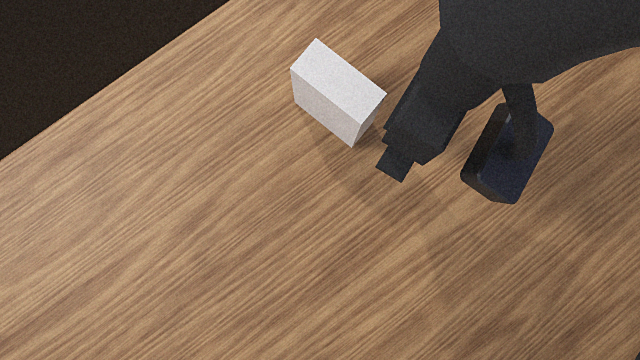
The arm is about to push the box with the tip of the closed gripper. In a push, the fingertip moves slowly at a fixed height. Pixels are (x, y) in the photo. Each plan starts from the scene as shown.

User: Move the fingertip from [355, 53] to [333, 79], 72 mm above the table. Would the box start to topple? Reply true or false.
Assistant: true

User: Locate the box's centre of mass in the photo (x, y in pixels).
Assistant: [335, 98]

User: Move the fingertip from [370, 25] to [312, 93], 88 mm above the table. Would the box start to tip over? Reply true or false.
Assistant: true
